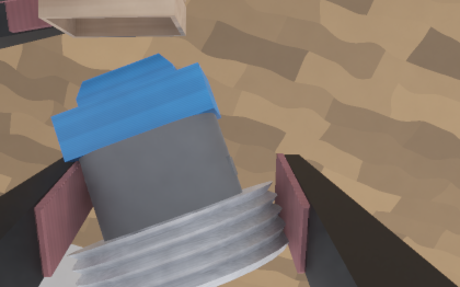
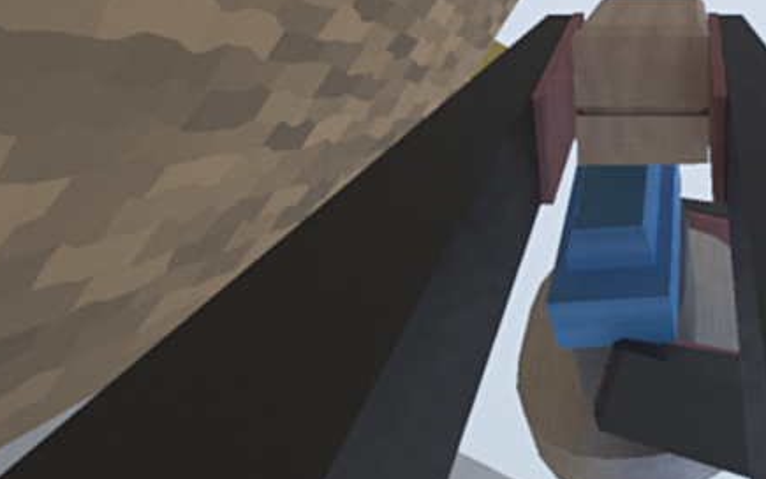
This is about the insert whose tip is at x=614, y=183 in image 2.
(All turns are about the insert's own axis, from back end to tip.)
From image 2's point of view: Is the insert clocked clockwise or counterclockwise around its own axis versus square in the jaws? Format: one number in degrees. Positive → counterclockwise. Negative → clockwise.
-7
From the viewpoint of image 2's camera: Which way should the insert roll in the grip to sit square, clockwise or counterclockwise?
Counterclockwise
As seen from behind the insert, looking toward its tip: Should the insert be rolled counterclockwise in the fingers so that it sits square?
No
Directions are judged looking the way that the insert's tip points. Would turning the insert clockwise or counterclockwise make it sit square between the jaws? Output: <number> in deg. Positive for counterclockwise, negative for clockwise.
-7
